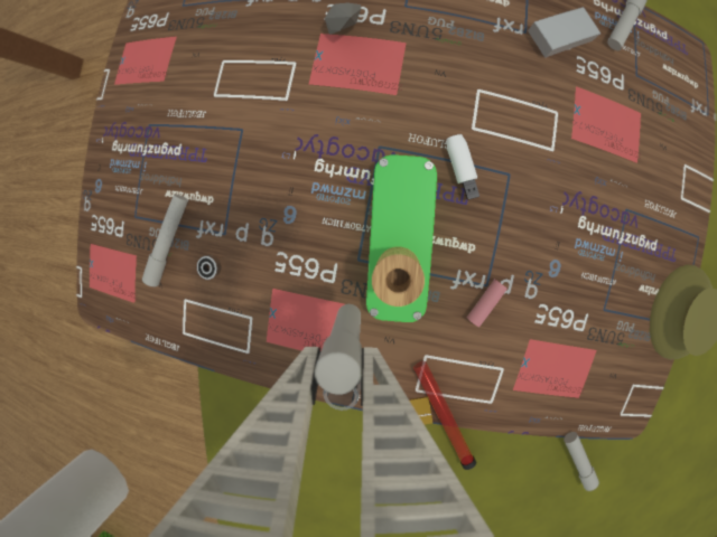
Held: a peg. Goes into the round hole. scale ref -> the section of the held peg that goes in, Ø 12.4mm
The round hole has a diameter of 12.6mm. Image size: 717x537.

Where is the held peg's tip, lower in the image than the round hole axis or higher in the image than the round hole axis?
Lower

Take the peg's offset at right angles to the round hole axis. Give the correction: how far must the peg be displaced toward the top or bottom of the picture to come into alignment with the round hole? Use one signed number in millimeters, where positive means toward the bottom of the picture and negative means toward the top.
-19 mm

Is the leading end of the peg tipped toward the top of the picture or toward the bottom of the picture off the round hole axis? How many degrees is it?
1° down

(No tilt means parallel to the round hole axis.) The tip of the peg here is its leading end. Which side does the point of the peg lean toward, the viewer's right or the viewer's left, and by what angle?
The viewer's left, 5°

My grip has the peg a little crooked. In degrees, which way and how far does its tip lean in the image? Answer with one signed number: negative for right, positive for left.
5°

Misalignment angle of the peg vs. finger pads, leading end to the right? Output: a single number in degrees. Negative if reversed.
0

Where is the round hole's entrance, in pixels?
x=398, y=280

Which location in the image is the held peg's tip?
x=349, y=315

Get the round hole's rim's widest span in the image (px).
25

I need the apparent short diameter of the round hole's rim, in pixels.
24

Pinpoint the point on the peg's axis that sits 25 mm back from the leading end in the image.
x=346, y=329

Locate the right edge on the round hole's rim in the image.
x=410, y=281

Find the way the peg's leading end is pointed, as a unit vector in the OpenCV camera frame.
[0.02, -0.13, 0.99]

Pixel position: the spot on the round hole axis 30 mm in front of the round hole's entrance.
x=397, y=293

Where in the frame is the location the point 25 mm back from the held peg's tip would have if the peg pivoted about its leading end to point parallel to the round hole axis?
x=341, y=330

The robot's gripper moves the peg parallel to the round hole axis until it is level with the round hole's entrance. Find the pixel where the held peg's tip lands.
x=349, y=314

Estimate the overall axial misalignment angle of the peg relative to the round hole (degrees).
5
